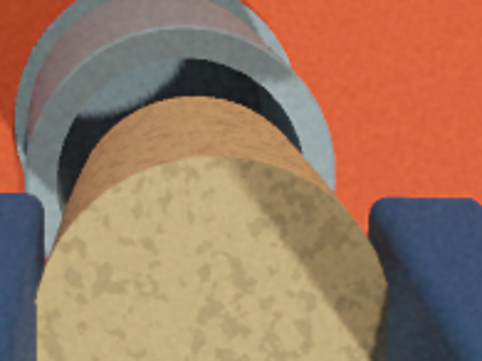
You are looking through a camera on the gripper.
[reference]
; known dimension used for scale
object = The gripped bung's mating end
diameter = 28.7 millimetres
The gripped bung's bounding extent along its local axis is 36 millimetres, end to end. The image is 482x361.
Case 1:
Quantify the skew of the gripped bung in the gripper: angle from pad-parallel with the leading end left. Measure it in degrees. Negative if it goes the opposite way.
0

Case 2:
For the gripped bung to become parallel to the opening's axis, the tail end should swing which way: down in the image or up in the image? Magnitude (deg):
1 degree up

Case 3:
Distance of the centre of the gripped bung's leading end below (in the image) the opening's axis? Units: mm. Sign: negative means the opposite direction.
0.2

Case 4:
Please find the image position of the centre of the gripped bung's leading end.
[193, 215]

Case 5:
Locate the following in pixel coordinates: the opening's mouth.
[181, 183]

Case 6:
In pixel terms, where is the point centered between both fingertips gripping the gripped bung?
[205, 262]

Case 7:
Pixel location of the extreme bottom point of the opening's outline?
[181, 301]

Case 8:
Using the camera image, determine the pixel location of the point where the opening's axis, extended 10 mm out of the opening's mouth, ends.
[189, 204]

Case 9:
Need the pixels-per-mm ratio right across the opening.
8.4

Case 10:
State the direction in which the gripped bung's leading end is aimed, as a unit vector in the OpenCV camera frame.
[-0.04, -0.34, 0.94]

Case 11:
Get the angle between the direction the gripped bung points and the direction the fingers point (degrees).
0

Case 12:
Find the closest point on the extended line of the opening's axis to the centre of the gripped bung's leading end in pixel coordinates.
[193, 213]

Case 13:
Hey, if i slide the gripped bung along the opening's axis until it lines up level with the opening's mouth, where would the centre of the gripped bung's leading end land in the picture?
[181, 184]
